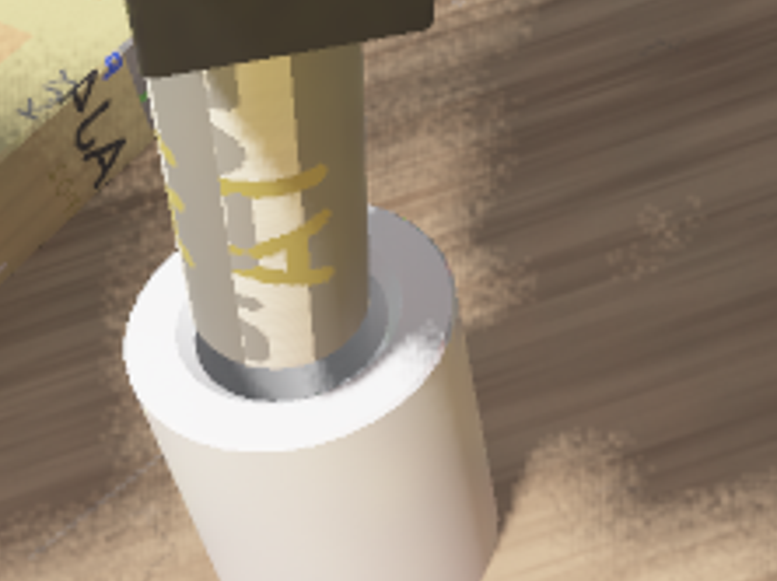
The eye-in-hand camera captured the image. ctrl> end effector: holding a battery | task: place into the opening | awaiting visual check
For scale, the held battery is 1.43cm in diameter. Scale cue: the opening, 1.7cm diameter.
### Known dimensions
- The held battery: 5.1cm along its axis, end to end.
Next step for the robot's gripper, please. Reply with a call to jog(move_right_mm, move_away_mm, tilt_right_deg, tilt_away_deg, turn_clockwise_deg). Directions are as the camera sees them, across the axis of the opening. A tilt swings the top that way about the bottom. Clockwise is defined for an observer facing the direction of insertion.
jog(0.3, 5.6, -7, 7, 0)

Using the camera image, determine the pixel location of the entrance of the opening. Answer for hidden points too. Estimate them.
(287,314)

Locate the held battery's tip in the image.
(279,298)

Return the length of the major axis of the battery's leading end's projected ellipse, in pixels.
181

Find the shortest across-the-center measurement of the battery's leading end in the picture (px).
141

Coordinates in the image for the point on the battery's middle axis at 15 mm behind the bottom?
(265,165)

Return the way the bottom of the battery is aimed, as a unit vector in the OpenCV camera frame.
[0.02, 0.54, 0.84]

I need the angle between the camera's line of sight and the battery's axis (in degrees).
38.8

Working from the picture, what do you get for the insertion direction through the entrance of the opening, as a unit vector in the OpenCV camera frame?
[0.18, 0.60, 0.78]

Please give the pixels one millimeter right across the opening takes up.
11.8

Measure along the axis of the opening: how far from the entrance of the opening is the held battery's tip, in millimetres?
7.6 mm

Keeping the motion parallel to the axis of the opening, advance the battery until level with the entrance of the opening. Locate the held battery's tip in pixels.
(299,361)

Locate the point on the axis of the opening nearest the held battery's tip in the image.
(267,250)

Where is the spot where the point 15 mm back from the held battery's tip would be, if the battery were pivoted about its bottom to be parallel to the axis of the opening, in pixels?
(234,154)

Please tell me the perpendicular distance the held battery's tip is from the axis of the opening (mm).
5.6
